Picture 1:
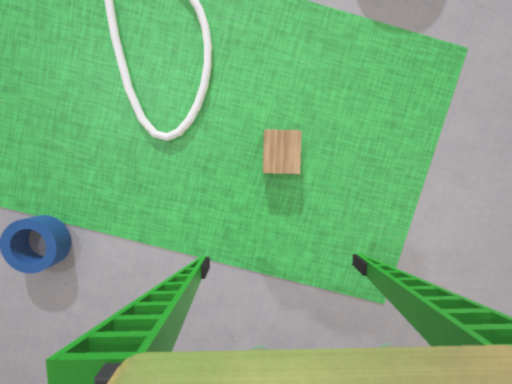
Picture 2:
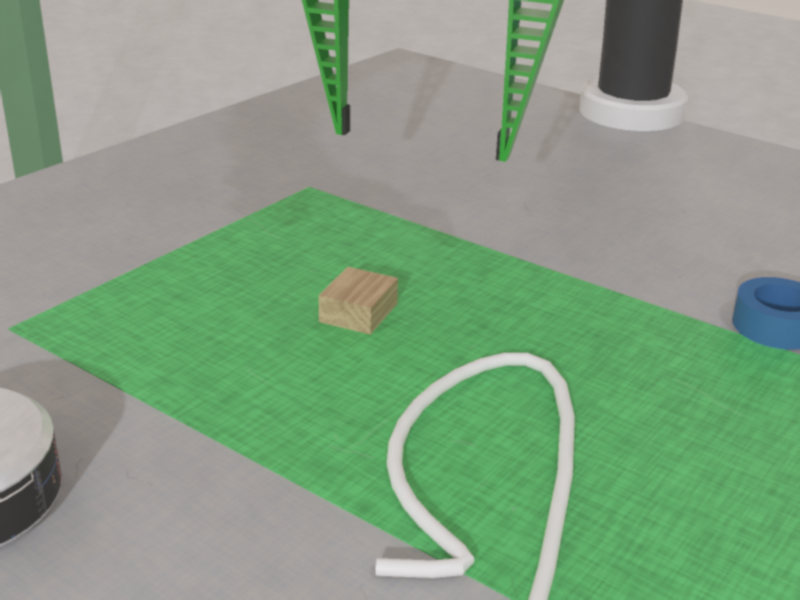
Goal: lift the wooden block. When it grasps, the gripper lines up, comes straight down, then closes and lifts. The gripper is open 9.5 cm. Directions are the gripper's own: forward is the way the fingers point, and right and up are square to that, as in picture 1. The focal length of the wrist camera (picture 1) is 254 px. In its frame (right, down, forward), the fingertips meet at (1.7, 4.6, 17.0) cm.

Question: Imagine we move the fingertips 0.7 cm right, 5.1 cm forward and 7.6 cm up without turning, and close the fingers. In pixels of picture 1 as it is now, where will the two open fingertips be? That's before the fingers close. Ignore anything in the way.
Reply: (225, 151) and (338, 150)

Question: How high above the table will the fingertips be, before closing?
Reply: 2.6 cm

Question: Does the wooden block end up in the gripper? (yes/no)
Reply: no
